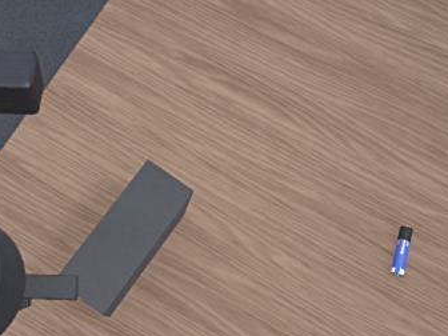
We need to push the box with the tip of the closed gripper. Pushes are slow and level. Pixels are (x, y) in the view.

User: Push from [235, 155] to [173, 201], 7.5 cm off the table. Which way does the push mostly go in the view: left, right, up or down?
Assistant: left

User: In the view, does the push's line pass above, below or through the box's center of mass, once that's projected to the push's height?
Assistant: Through it

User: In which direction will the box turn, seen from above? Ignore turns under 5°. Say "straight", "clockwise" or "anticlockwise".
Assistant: straight
